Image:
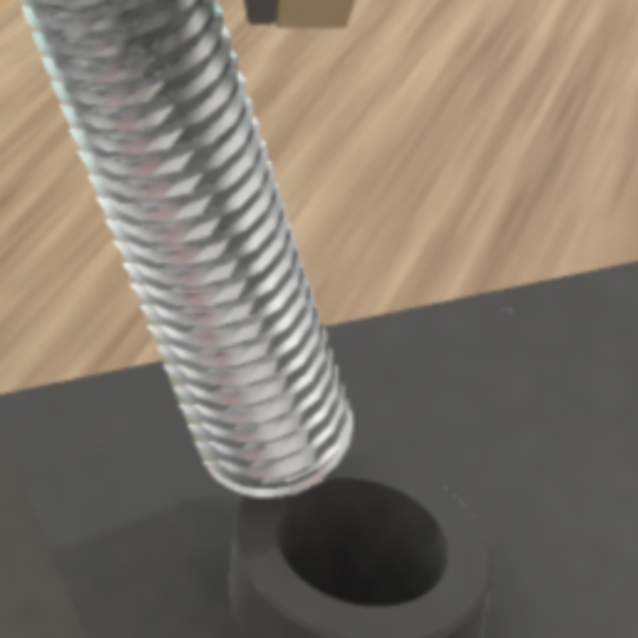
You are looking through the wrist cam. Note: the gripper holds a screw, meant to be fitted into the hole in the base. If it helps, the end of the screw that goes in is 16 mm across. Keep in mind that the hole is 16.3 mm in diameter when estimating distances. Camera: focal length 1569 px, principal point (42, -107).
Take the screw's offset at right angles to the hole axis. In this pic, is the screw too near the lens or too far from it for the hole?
Too far
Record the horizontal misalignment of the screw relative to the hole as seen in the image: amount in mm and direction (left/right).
9 mm left
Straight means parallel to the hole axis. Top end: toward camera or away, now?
toward
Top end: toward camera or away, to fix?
away
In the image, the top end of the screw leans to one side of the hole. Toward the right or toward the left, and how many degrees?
Toward the left, 16°
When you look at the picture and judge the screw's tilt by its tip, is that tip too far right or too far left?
The tip is too far right.
